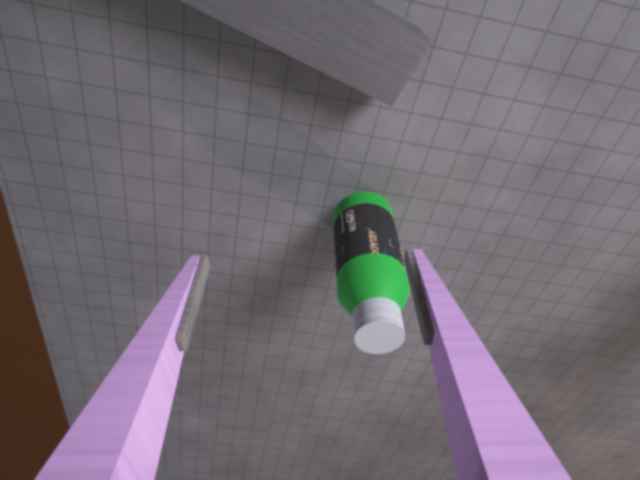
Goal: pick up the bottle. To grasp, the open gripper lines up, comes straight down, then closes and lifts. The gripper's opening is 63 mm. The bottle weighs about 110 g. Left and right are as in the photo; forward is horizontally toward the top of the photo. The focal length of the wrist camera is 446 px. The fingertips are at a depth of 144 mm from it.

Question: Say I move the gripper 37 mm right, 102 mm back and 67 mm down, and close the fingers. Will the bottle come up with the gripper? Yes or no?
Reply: Yes

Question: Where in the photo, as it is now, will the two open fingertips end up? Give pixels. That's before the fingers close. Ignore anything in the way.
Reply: (320, 316) and (429, 313)

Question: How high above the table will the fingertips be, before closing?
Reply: 98 mm

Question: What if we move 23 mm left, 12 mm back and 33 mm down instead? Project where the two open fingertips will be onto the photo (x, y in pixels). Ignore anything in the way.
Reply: (170, 228) and (328, 224)

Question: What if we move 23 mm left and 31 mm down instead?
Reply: (163, 206) and (331, 202)
